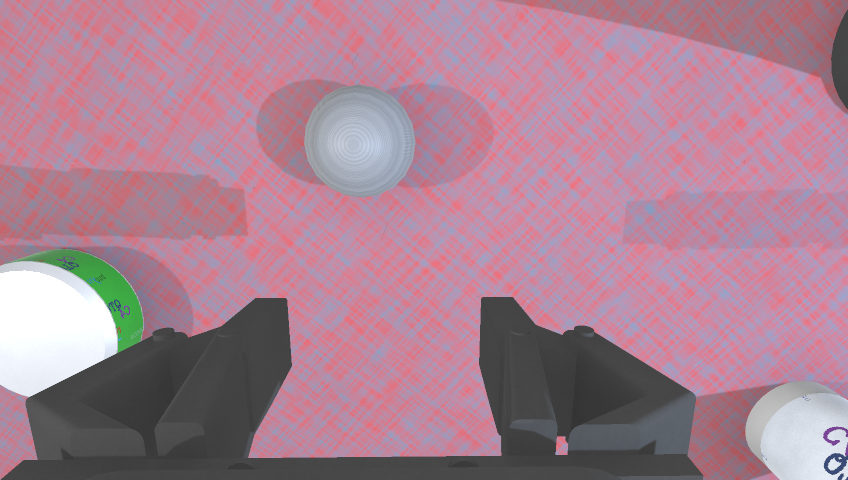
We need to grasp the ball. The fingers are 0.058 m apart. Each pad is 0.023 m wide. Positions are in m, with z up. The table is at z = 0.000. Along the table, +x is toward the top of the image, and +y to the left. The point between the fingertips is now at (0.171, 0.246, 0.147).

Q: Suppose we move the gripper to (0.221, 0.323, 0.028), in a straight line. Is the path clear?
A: No.
